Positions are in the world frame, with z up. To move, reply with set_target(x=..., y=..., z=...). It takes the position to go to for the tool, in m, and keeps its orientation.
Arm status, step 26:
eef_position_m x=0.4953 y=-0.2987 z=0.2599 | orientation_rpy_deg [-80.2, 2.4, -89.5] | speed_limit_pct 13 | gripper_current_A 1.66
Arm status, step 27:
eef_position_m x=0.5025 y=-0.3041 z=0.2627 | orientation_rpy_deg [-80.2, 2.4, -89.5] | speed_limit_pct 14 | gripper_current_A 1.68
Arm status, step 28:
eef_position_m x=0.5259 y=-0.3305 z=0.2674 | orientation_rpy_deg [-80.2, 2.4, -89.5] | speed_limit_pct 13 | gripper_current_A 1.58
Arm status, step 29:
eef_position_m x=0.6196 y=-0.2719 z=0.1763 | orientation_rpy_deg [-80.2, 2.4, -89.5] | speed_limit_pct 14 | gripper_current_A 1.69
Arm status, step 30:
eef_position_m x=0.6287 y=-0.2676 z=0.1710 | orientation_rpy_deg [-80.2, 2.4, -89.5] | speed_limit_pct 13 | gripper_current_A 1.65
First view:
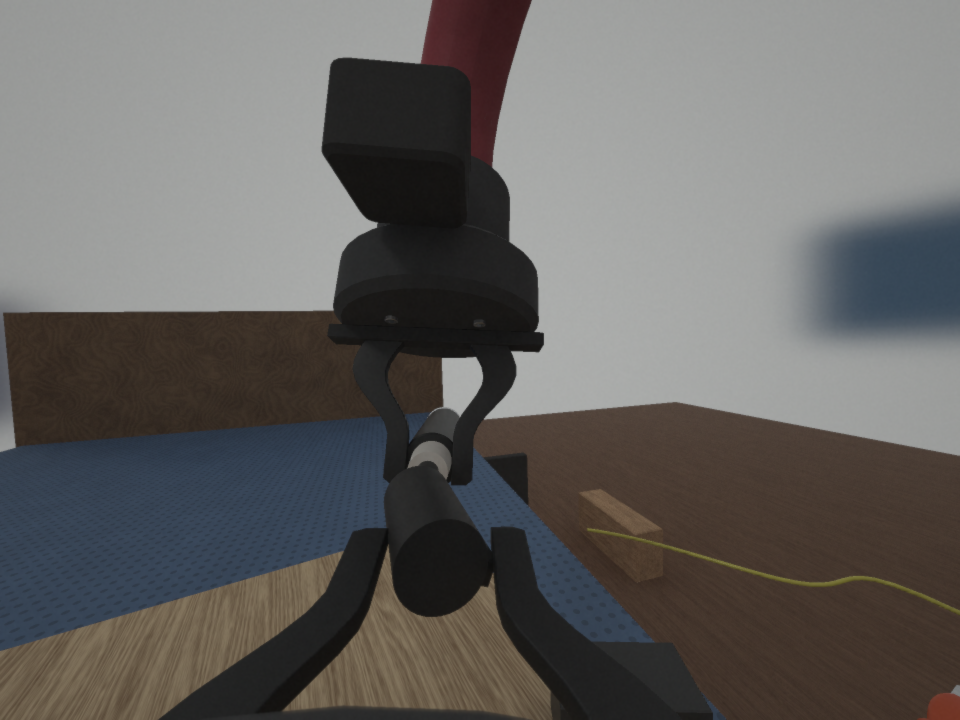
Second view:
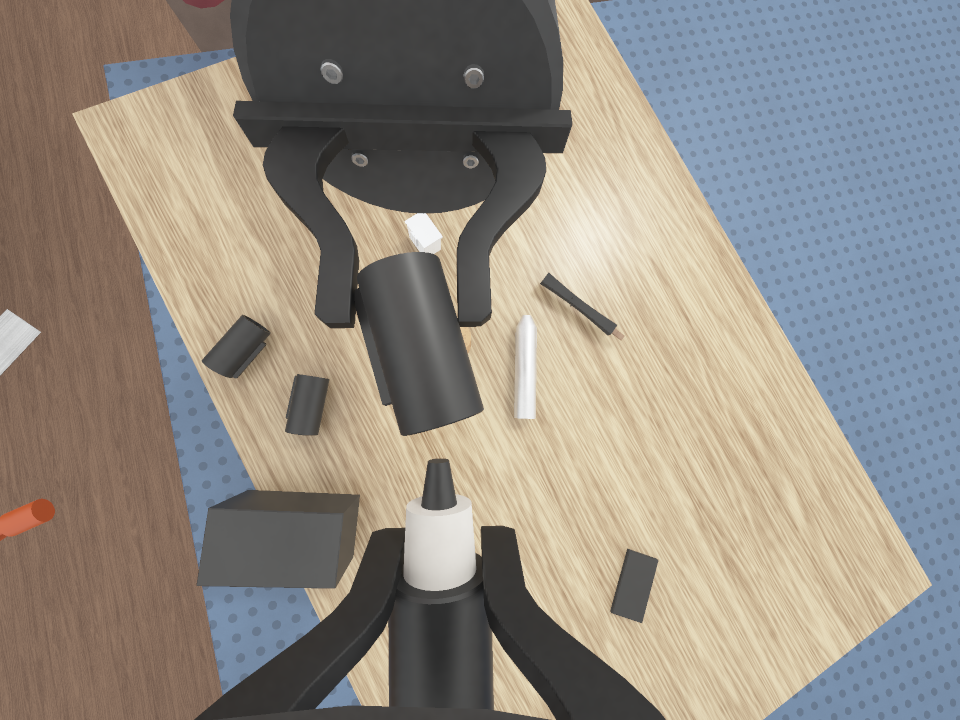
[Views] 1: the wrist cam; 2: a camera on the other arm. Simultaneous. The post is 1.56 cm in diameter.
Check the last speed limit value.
13%
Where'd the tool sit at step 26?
x=0.4953 y=-0.2987 z=0.2599
